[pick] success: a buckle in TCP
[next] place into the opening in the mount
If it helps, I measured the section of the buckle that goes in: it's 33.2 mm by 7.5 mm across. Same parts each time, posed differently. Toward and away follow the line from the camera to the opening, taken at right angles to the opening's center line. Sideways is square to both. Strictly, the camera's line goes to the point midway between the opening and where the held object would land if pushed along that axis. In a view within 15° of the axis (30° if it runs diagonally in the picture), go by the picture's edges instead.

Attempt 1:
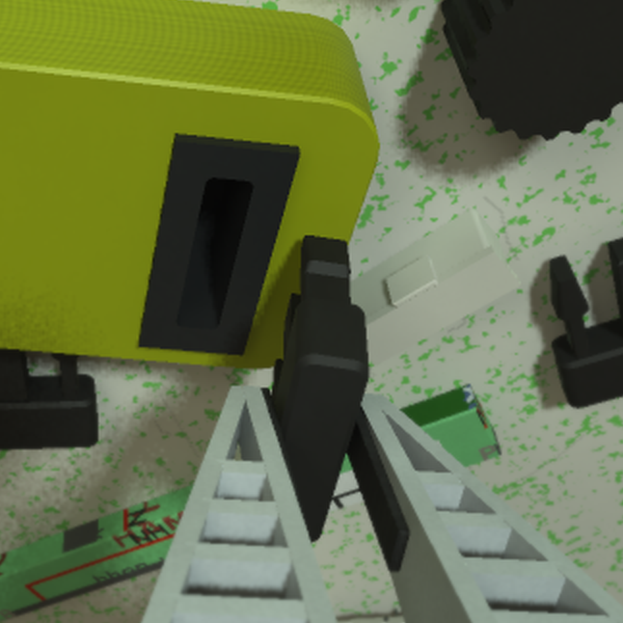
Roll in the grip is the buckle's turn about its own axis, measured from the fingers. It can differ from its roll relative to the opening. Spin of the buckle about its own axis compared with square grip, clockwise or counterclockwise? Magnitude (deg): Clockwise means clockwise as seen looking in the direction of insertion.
1° clockwise
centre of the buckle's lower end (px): (308, 309)
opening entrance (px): (212, 258)
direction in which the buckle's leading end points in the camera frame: [0.13, -0.62, 0.77]

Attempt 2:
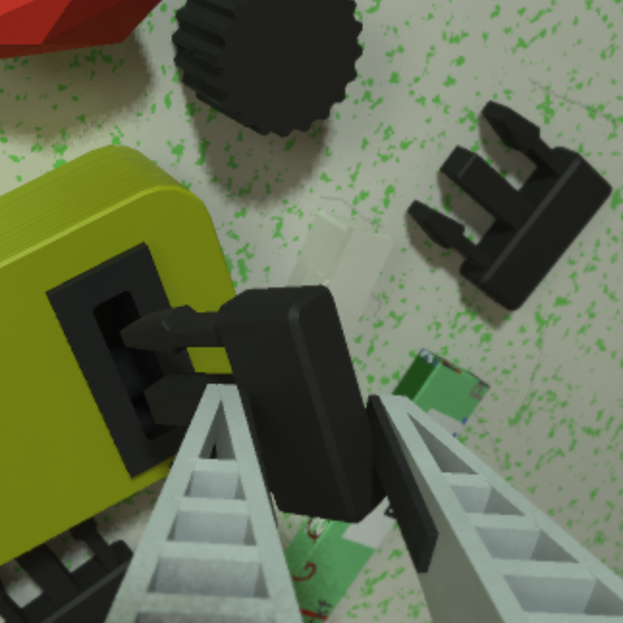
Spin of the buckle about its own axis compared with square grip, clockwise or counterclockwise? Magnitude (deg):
30° counterclockwise
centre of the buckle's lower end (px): (161, 397)
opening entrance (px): (139, 369)
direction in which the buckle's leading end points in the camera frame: [-0.65, -0.05, 0.76]

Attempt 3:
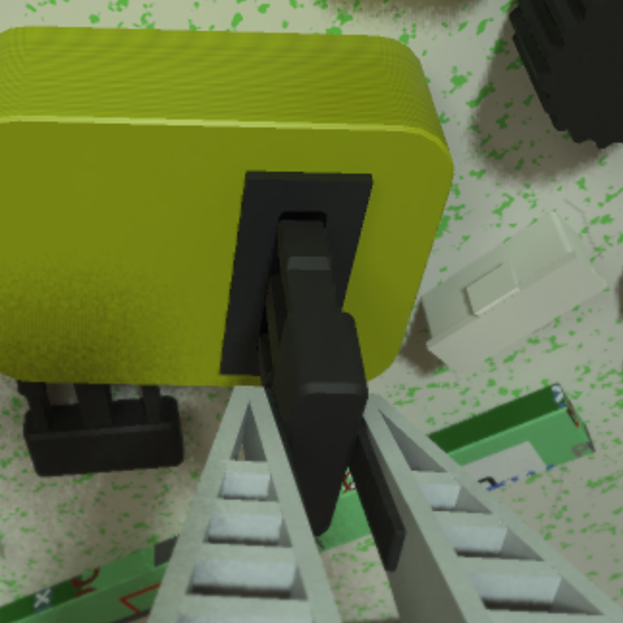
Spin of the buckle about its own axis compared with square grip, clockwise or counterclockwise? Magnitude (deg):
3° counterclockwise
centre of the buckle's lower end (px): (288, 287)
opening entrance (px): (289, 287)
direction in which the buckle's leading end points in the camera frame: [0.01, -0.75, 0.66]

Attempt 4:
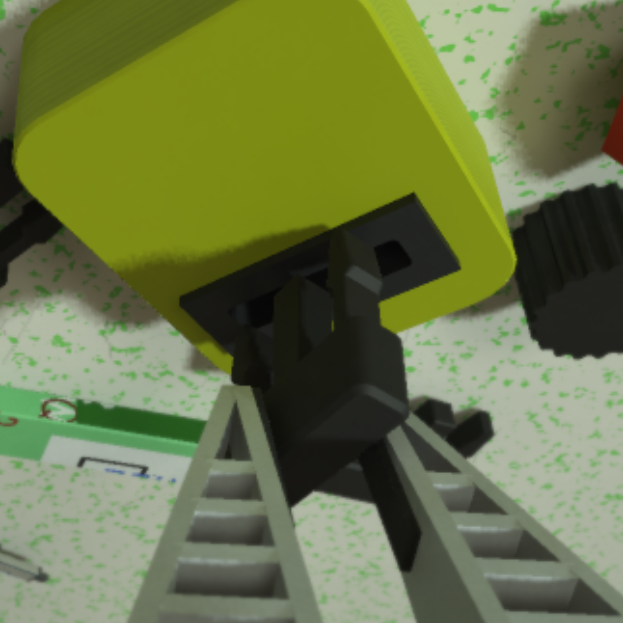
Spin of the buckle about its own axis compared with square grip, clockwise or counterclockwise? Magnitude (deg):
27° clockwise
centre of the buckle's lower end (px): (302, 293)
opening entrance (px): (317, 288)
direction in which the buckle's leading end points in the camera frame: [0.10, -0.72, 0.69]

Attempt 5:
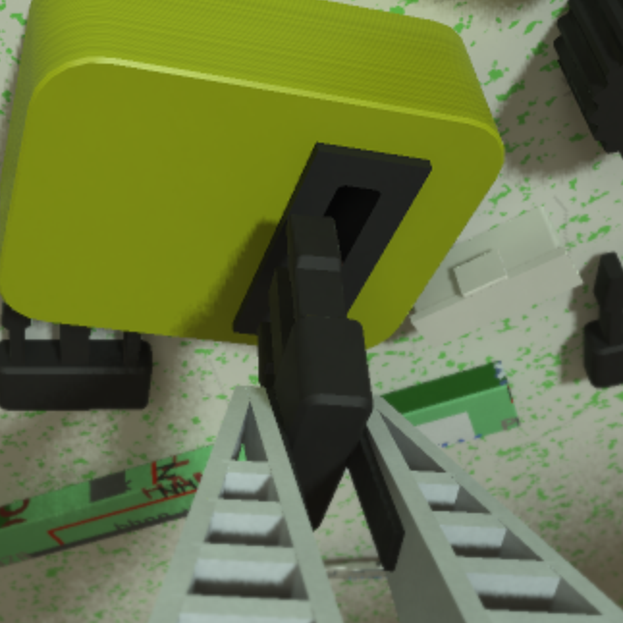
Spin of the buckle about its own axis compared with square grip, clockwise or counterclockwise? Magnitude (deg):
0°
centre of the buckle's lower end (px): (293, 279)
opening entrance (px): (324, 257)
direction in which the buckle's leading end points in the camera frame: [0.03, -0.80, 0.60]

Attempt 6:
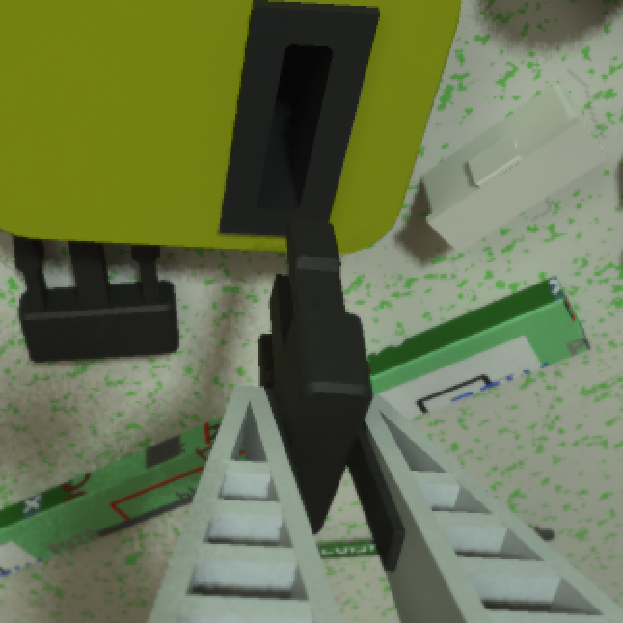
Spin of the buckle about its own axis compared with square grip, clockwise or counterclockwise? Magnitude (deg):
0°
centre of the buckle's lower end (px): (293, 287)
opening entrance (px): (292, 133)
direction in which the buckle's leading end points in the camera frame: [0.03, -0.75, 0.66]

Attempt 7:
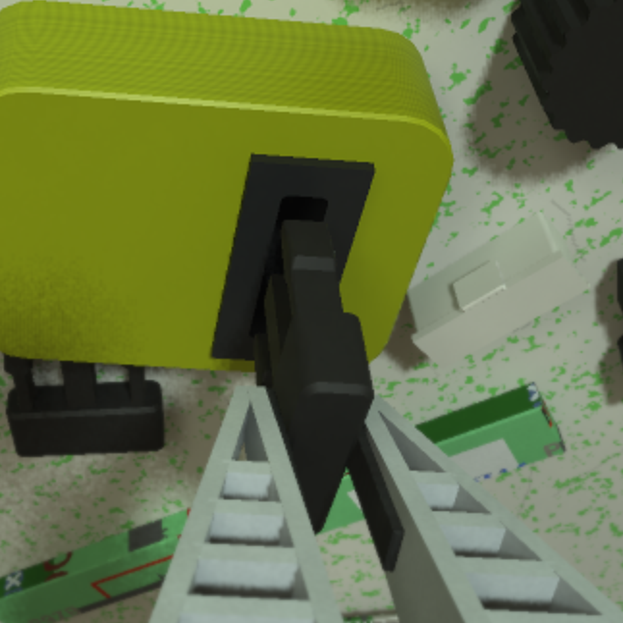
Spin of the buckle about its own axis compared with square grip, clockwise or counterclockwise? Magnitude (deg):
0°
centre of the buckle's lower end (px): (288, 287)
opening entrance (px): (286, 272)
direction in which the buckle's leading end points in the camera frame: [0.01, -0.75, 0.66]

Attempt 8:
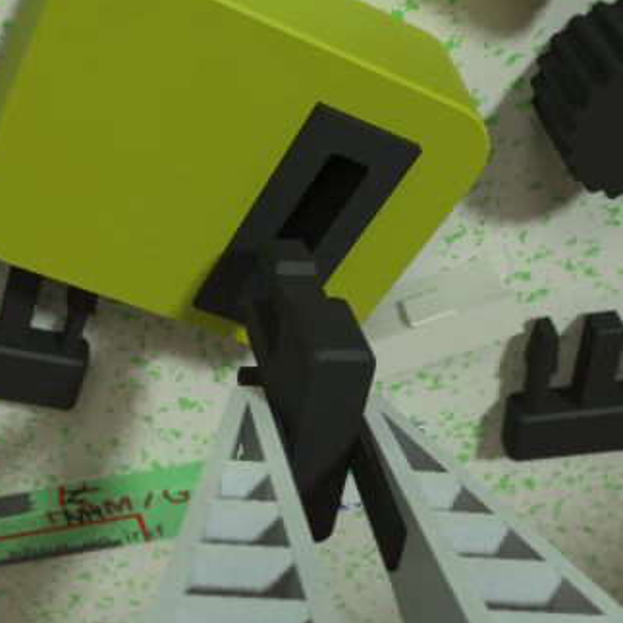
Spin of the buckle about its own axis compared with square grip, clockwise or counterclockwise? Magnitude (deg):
0°
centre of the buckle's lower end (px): (267, 313)
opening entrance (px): (300, 234)
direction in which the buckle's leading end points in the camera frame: [-0.09, -0.60, 0.79]
